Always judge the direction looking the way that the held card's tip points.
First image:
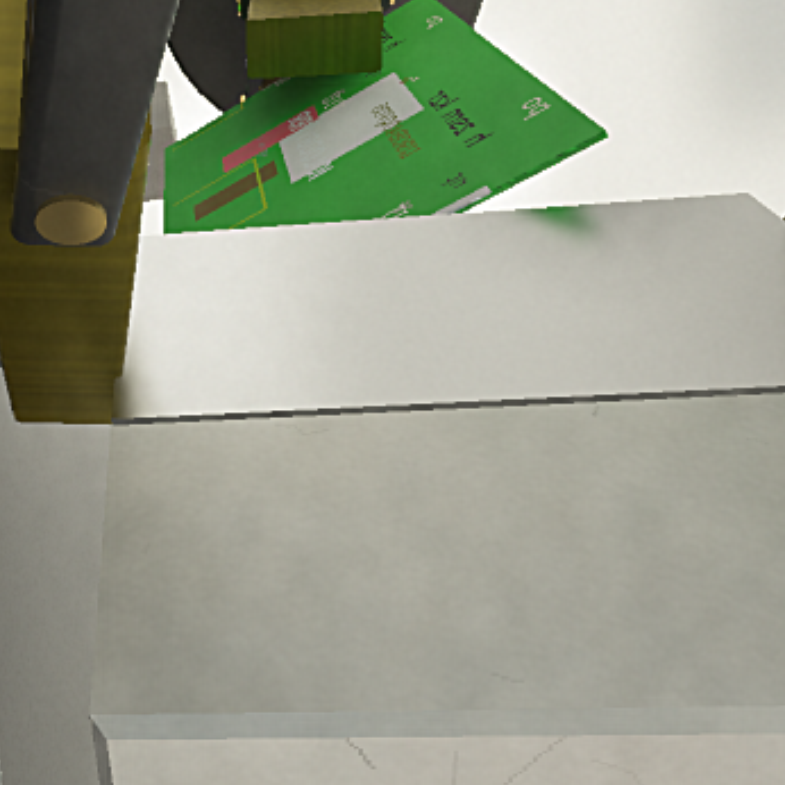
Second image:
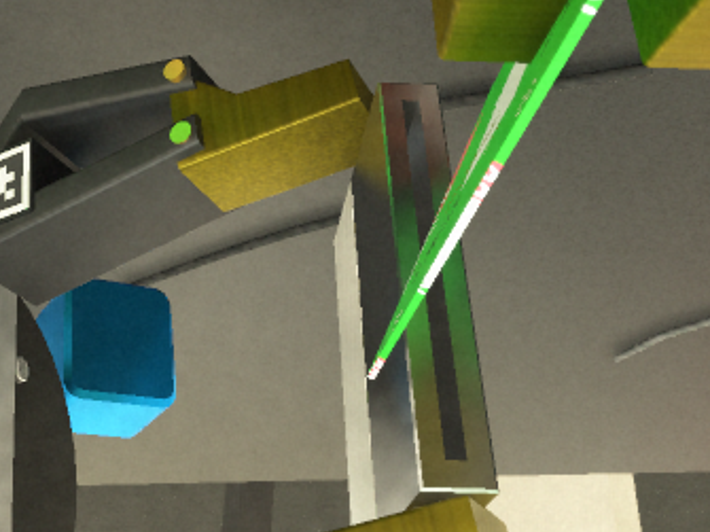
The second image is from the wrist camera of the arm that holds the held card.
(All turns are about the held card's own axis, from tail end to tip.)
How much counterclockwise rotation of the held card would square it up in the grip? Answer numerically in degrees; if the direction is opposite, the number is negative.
+27
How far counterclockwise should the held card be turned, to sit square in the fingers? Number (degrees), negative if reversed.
+27
